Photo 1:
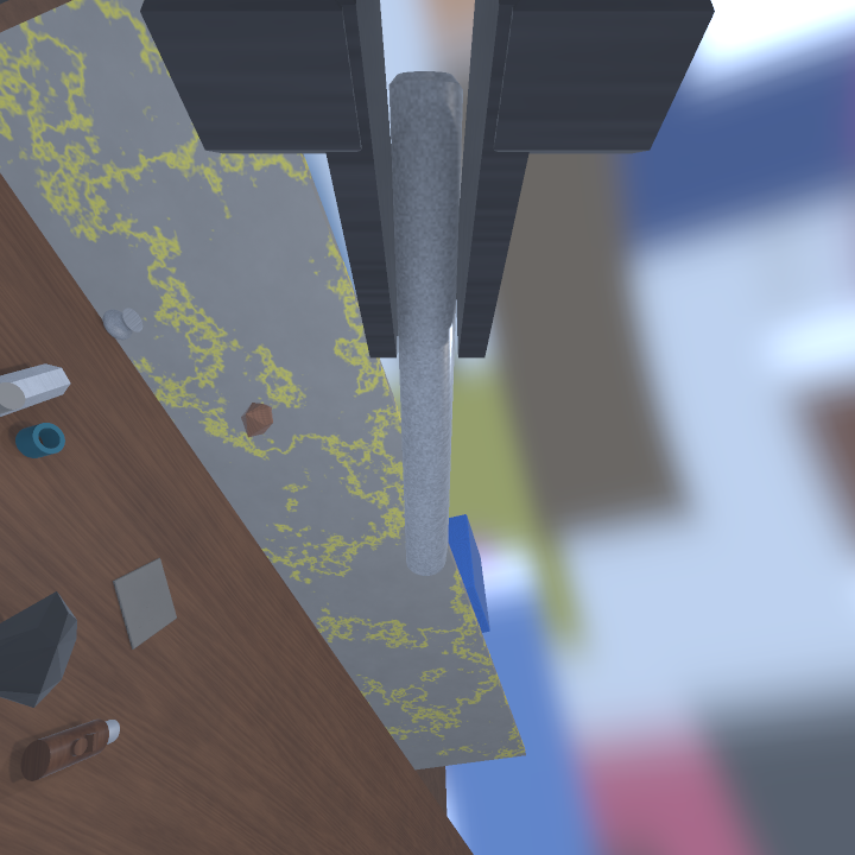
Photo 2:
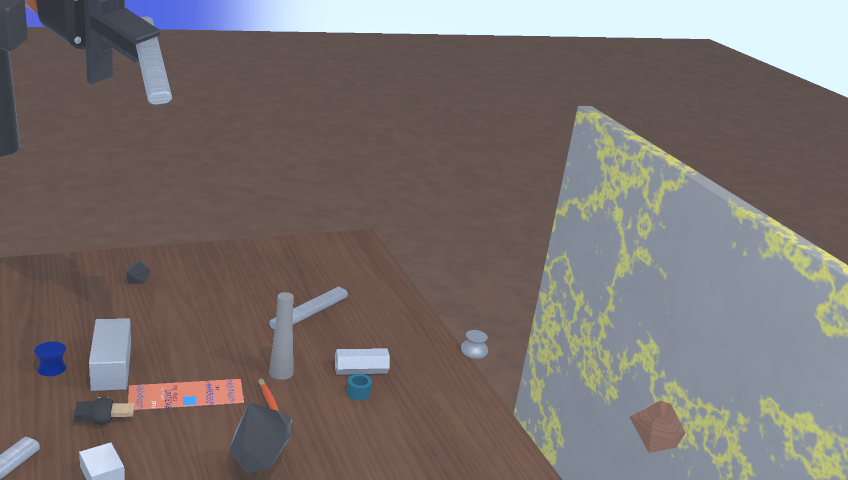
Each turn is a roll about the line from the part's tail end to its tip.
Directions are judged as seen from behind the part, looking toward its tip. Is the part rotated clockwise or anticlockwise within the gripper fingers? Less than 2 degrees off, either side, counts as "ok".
Clockwise
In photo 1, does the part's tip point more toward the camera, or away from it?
Away
